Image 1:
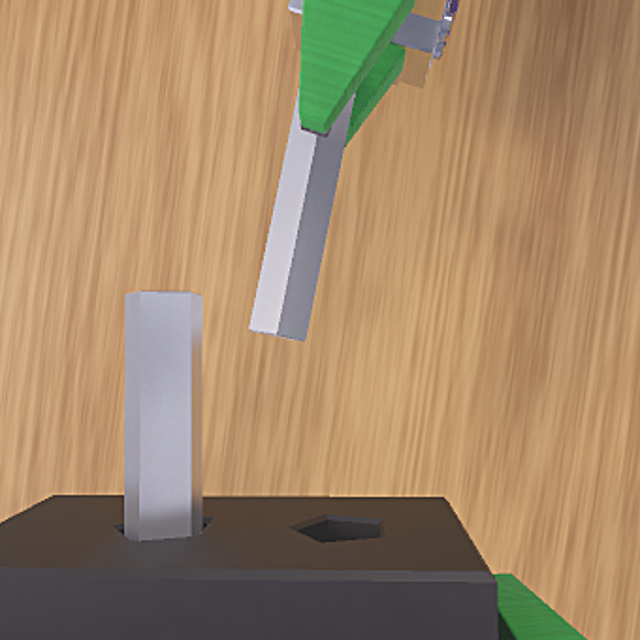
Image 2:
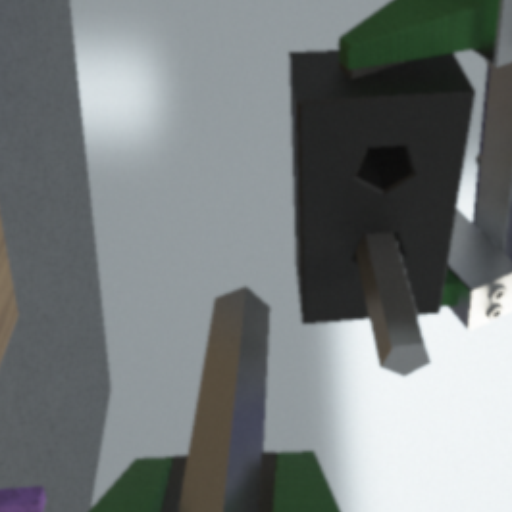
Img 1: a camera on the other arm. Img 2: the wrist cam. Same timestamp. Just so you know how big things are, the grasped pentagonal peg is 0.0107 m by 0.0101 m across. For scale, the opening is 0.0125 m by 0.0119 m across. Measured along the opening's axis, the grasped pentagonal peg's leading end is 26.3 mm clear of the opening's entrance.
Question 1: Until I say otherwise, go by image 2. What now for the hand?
Swing the grasped pentagonal peg's rear end 2° right and 12° away from the camera, pivoting on its tip. Roll it 22° clockwise, as seen from its rear end. Shift the grasped pentagonal peg 33 mm right and 9 mm towards the camera. Then slide it straight in.
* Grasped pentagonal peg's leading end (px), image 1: (277, 336)
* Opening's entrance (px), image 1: (340, 527)
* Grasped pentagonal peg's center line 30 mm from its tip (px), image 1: (308, 182)
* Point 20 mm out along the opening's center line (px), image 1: (339, 380)
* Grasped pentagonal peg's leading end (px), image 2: (241, 309)
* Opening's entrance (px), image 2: (385, 168)
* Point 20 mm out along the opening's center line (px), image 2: (403, 229)
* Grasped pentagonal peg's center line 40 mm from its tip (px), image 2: (222, 480)
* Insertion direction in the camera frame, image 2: [-0.10, -0.61, 0.78]
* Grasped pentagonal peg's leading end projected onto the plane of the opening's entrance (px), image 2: (240, 221)
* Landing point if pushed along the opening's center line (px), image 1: (277, 478)

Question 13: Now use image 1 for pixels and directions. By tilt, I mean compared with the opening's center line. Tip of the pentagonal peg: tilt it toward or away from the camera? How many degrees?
Away, 3°

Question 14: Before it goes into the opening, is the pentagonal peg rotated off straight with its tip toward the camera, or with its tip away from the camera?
It's rotated with its tip toward the camera.
